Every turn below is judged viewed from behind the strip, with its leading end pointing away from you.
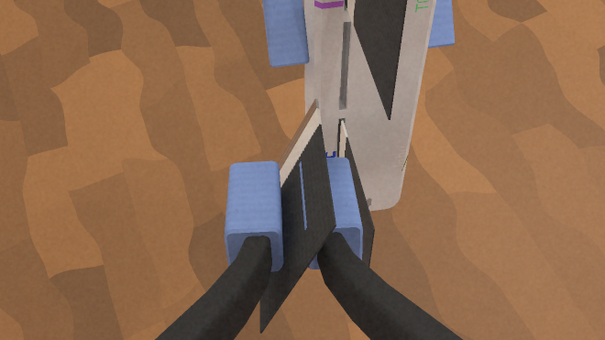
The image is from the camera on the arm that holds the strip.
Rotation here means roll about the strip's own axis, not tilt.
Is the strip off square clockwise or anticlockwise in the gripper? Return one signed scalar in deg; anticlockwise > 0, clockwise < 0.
-28.7

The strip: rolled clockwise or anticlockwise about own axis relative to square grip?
Clockwise
